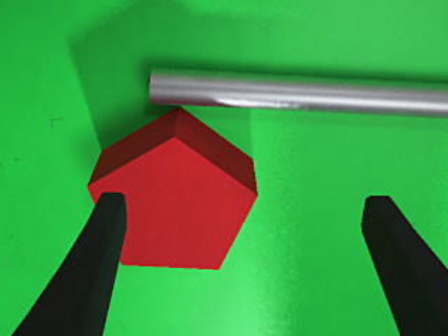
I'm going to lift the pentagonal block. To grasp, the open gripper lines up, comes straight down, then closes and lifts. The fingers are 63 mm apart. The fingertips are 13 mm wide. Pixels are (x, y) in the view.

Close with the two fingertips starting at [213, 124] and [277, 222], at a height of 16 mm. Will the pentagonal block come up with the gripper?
No
